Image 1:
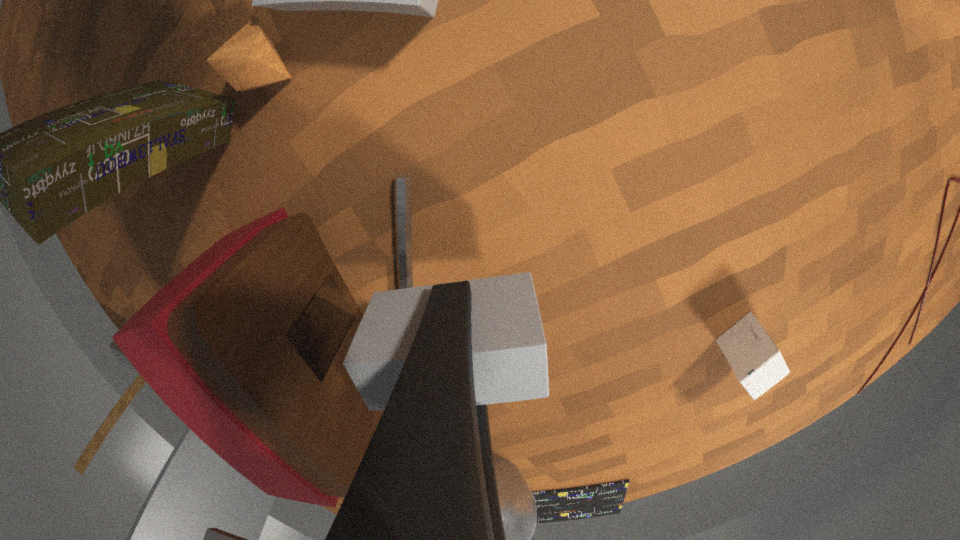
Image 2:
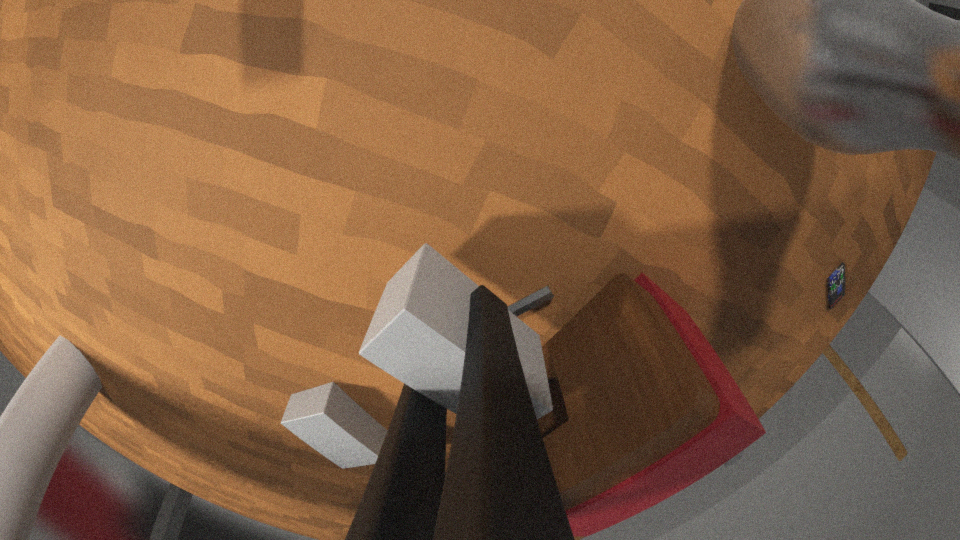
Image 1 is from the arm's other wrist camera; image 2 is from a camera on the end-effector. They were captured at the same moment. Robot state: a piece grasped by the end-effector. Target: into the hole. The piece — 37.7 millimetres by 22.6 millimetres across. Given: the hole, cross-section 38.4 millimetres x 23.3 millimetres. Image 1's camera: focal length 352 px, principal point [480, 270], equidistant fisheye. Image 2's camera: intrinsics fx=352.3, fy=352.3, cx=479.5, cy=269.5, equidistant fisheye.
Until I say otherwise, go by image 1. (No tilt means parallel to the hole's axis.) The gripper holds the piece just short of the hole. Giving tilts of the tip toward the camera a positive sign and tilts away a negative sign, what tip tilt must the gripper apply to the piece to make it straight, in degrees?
-8°

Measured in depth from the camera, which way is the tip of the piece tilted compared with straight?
Toward the camera

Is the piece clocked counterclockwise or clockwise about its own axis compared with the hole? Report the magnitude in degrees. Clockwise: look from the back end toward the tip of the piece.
0 deg

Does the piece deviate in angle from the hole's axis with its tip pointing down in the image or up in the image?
Up

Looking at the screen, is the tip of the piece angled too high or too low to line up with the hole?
Too high
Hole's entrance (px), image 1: [325, 324]
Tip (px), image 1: [369, 348]
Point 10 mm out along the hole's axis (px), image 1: [345, 320]
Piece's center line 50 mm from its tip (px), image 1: [513, 334]
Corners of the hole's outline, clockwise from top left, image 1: [330, 272], [356, 316], [321, 383], [285, 334]
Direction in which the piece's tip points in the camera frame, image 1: [-0.99, 0.13, 0.09]
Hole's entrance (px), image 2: [540, 397]
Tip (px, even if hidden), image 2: [523, 384]
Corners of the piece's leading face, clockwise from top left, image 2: [500, 364], [539, 336], [552, 410], [503, 437]
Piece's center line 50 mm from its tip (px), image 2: [416, 309]
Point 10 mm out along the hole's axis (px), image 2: [522, 389]
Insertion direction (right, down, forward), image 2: [0.81, 0.47, 0.35]
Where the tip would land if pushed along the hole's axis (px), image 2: [557, 398]
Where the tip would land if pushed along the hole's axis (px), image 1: [329, 354]
